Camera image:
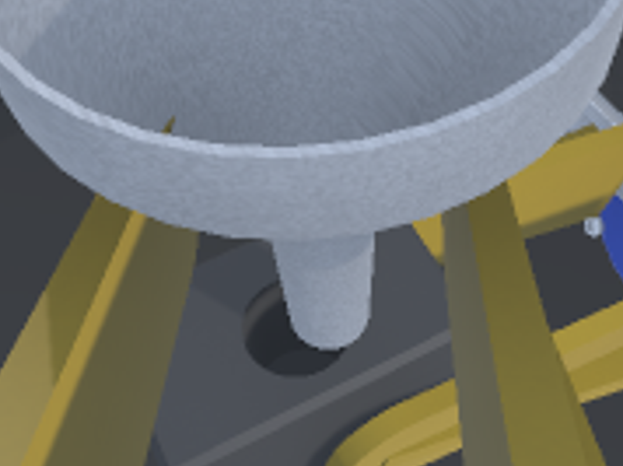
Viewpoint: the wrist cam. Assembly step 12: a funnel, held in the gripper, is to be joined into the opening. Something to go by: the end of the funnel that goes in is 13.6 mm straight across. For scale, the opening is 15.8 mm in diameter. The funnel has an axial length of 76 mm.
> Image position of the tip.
x=329, y=312
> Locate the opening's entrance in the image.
x=296, y=325
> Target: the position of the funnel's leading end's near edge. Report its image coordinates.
x=333, y=348
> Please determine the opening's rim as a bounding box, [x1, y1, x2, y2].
[241, 277, 351, 377]
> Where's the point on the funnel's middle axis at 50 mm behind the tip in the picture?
x=310, y=84
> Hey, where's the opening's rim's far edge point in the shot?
x=292, y=277
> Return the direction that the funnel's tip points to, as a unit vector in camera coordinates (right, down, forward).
[0.05, 0.60, 0.80]
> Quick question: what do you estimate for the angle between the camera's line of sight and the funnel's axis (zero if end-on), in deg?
26°
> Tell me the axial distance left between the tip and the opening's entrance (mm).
5.3 mm
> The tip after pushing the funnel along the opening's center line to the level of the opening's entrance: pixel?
x=330, y=330
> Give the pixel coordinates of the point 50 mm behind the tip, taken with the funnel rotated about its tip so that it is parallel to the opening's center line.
x=313, y=71
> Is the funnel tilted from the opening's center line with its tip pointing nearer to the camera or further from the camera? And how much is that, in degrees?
Further, 2°
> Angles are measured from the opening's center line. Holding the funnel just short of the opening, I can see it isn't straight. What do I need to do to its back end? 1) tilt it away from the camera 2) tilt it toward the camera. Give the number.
1
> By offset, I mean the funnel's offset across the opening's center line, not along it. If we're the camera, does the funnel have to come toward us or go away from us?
away from us
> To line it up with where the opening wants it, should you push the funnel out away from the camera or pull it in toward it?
Push out
